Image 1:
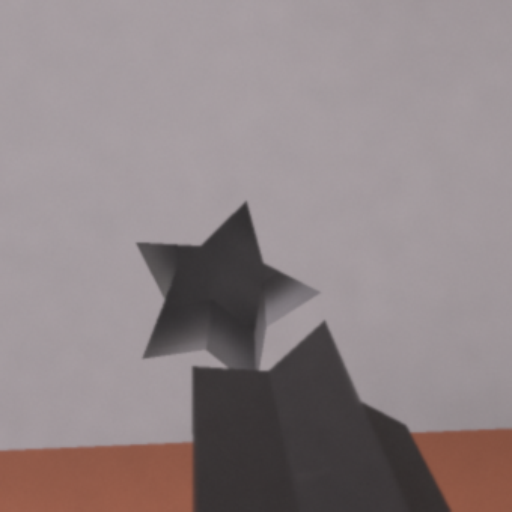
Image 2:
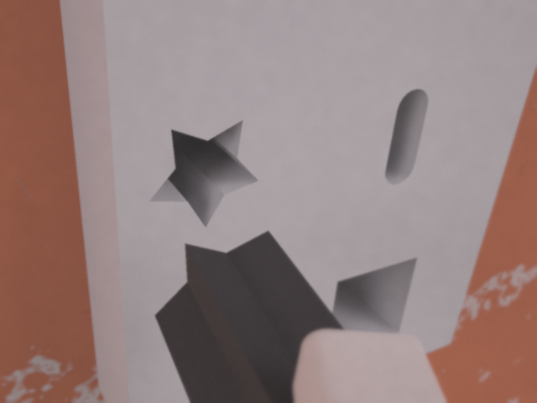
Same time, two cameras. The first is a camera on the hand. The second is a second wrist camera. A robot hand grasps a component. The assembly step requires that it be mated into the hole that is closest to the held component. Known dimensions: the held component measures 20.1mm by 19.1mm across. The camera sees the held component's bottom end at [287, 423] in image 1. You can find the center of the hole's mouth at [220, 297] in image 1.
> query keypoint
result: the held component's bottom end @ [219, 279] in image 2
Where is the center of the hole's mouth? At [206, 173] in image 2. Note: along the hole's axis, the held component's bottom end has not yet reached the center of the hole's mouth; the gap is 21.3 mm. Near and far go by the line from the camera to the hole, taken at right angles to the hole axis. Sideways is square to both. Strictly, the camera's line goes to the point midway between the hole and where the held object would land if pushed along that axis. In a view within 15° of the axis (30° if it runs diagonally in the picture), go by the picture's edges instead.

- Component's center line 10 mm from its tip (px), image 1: [299, 474]
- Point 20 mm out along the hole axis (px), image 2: [262, 228]
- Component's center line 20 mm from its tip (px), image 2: [278, 381]
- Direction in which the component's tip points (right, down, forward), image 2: [-0.42, -0.52, 0.75]
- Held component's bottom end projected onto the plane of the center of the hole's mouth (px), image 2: [167, 212]
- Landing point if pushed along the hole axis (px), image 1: [280, 360]

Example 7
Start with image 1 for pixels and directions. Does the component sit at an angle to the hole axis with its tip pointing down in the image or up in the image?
Up

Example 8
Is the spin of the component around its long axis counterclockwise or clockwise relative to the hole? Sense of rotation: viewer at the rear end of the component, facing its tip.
Clockwise

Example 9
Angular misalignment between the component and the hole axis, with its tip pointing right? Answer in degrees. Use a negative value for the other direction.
-3

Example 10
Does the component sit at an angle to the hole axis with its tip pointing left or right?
Left

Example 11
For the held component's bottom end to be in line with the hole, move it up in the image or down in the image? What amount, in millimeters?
Up, 7.1 mm

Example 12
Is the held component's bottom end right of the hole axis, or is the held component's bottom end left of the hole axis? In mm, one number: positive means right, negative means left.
+6.7

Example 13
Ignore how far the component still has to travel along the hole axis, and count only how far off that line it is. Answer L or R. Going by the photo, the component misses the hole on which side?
R

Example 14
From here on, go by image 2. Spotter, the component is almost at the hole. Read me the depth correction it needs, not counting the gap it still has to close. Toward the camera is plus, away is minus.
+0.8 mm

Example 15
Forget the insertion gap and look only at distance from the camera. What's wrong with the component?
Too far from the camera.
